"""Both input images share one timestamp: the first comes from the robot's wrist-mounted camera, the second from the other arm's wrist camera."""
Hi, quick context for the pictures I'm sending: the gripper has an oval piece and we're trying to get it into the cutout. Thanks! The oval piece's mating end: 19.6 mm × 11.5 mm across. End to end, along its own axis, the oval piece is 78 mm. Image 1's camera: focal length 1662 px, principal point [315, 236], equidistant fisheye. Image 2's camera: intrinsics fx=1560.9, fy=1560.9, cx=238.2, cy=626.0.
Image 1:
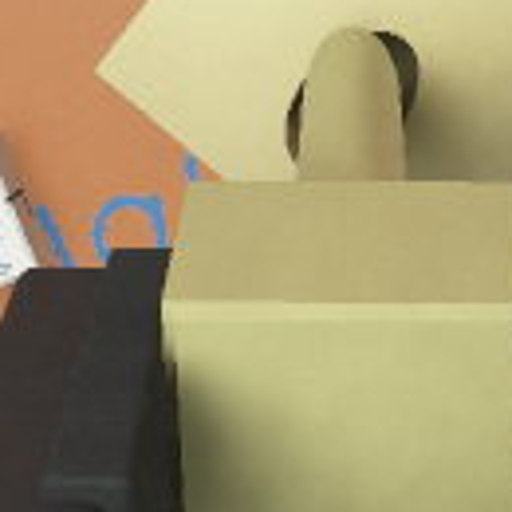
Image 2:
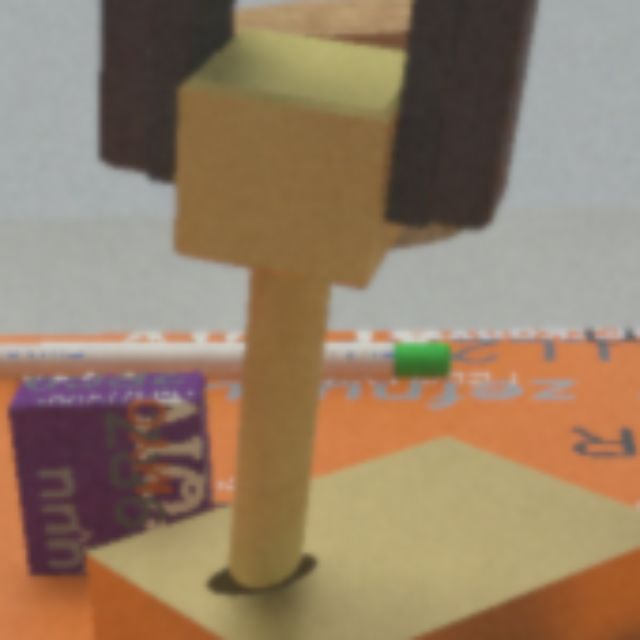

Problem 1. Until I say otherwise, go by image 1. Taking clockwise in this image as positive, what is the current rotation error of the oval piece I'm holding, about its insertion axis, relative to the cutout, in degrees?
-38°
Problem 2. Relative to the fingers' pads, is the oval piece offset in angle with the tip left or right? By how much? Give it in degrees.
0°
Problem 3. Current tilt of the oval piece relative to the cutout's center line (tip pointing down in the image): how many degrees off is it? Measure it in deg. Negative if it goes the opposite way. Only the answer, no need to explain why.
-7
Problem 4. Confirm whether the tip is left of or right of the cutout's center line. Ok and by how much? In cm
0.05 cm right
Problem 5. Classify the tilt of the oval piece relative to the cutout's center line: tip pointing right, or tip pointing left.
Left
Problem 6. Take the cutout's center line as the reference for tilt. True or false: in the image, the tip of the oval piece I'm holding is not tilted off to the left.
False
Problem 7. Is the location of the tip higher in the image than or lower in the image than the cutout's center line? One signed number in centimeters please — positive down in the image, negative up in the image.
-0.07
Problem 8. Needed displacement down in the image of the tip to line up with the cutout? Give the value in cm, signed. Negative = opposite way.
0.07
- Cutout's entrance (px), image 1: [351, 103]
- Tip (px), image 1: [351, 104]
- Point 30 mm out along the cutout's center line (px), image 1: [303, 170]
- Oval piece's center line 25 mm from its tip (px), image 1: [351, 188]
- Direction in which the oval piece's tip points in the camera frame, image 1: [0.02, -0.42, 0.91]
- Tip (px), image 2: [266, 554]
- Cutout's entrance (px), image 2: [262, 573]
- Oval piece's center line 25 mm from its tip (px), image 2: [278, 418]
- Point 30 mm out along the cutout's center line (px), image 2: [253, 397]
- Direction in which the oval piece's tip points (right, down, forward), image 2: [-0.07, 0.80, 0.60]
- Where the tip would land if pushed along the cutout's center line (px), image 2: [266, 571]
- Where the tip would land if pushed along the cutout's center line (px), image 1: [355, 98]
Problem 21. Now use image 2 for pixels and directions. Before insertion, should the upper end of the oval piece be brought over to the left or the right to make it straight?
left
